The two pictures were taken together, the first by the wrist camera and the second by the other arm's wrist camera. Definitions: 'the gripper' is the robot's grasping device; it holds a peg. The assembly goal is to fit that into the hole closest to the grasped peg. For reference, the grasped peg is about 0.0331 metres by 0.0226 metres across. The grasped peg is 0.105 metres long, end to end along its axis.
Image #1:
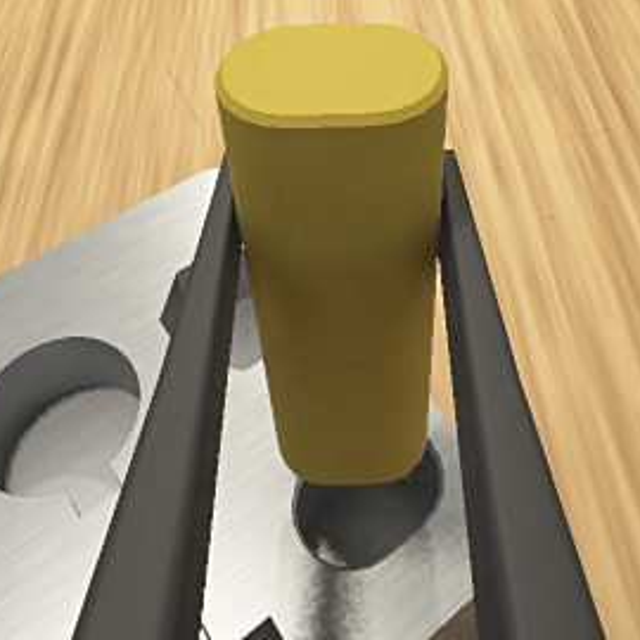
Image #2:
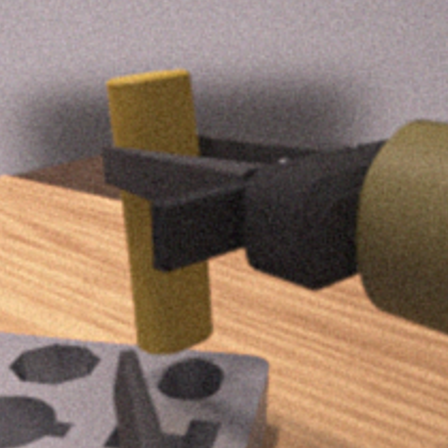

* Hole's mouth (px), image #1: x=369, y=489
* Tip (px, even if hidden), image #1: x=352, y=434
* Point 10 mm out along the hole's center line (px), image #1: x=370, y=471
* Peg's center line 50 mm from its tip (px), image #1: x=344, y=299
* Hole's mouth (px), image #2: x=191, y=377
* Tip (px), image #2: x=175, y=340
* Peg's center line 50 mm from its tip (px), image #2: x=165, y=219
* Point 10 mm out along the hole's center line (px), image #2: x=191, y=355
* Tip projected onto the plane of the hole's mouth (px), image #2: x=176, y=376
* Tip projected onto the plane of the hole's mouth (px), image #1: x=352, y=466

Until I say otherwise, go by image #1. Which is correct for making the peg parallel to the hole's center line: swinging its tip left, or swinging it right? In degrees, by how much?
Left, 2 deg

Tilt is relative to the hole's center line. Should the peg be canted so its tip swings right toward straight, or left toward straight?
Left

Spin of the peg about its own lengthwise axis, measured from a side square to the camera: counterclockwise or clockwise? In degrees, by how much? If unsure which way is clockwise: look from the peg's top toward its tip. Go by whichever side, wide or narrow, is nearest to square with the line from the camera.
Clockwise, 3 deg

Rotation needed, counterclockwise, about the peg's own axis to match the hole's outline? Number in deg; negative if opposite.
+36

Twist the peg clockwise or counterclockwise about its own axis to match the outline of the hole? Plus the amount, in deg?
Counterclockwise, 36 deg

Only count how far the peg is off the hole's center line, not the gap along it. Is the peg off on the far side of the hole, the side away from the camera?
Yes

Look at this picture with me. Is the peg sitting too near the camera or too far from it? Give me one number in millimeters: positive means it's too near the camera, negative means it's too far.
-5 mm

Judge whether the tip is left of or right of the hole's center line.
Left

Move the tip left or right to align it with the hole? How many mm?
Right, 4 mm
